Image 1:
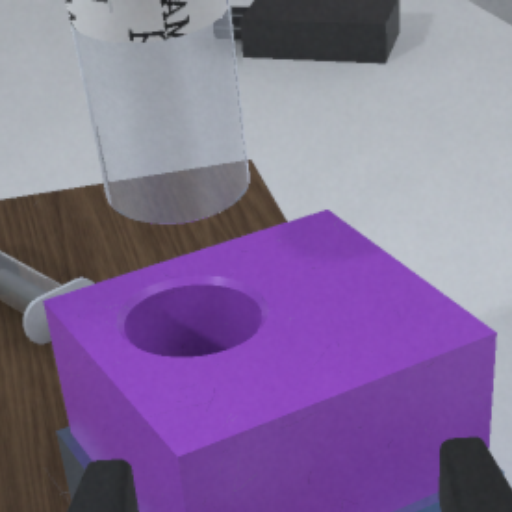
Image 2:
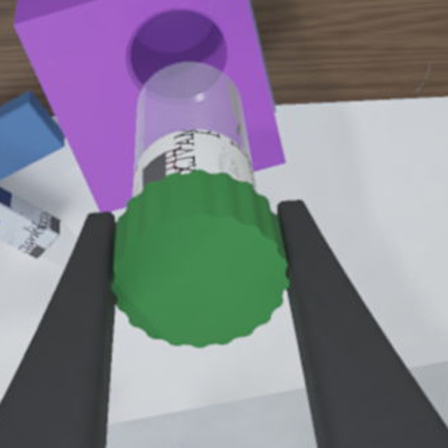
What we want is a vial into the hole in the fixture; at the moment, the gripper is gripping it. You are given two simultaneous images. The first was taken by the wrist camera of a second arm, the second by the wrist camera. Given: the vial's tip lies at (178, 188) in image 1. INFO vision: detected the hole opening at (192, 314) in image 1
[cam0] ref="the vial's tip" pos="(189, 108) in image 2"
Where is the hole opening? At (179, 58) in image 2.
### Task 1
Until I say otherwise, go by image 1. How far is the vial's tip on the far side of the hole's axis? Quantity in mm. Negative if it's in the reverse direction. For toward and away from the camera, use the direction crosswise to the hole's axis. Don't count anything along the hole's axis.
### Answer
+0.3
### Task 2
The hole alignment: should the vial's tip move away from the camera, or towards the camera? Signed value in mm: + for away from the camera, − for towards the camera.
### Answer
-0.3
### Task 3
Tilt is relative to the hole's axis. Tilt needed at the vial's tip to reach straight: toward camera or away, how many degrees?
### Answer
Toward, 4°
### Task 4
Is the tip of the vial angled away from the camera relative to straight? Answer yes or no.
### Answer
yes
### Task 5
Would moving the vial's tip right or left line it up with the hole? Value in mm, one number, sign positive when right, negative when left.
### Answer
-0.3
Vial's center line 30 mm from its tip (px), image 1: (154, 37)
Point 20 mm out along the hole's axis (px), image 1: (181, 227)
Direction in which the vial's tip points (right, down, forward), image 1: [0.06, 0.71, 0.70]
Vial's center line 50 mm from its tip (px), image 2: (196, 219)
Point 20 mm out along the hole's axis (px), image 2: (185, 92)
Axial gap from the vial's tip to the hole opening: 28.0 mm
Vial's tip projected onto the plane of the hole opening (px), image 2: (180, 59)
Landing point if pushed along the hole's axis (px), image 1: (193, 313)
